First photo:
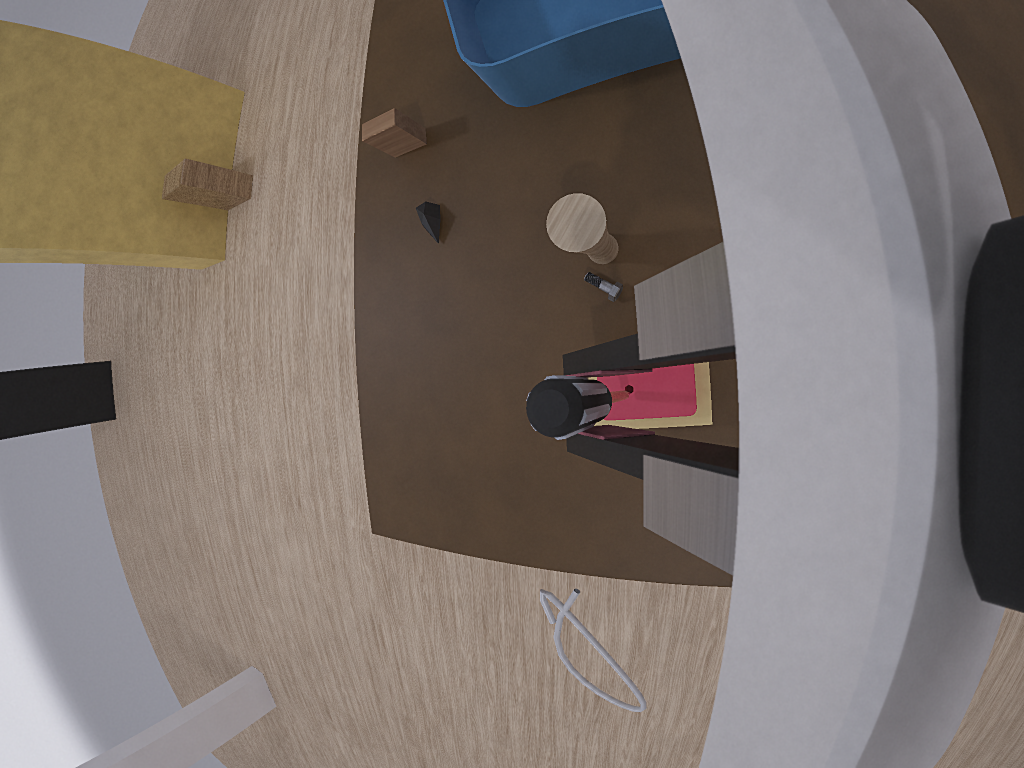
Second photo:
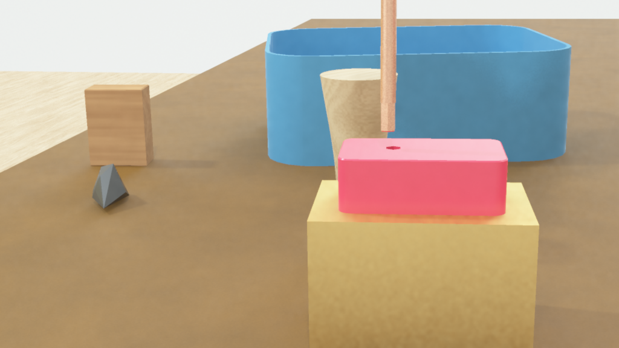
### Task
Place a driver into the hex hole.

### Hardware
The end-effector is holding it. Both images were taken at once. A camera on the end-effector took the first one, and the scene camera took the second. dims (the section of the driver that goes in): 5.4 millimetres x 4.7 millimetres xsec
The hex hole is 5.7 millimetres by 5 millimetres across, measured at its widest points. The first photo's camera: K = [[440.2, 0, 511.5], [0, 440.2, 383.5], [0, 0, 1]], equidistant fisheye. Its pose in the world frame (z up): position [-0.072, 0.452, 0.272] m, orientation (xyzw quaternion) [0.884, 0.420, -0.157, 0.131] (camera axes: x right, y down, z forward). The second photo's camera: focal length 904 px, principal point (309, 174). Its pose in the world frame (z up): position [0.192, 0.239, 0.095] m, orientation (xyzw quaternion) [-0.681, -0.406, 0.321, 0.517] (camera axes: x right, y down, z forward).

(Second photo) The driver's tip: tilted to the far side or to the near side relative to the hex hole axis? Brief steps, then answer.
If it were straight, the driver would be seen about 78° from end-on
It's seen about 83° from end-on
Its rear end leans 83 - 78 = 5° to the far side, so its tip points to the near side
Answer: near side
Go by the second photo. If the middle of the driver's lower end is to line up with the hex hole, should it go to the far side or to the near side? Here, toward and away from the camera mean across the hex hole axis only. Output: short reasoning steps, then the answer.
Tip at (387, 131), hex hole at (393, 147)
Gap along the axis ≈ 6.5 mm
Pushed straight in, it lands at (387, 149)
Its miss has a component of 1.4 px to the near side
Scale that way ≈ 0.66 px/mm
Offset = 1.4 / 0.66 = 2.1 mm
Answer: far side
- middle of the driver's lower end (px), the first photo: (624, 394)
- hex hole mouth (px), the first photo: (629, 389)
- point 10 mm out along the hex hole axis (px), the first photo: (626, 391)
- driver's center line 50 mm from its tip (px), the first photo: (608, 398)
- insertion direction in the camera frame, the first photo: [0.39, -0.10, 0.92]
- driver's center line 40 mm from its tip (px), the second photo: (388, 14)
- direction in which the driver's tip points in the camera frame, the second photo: [0.01, 0.99, 0.16]
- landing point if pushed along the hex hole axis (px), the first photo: (626, 393)
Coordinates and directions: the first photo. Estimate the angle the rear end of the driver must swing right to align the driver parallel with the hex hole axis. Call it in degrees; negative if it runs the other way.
1
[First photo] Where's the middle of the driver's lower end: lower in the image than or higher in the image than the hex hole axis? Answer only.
lower
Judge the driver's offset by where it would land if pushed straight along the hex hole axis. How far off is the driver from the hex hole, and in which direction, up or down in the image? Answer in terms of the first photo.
2.4 mm down
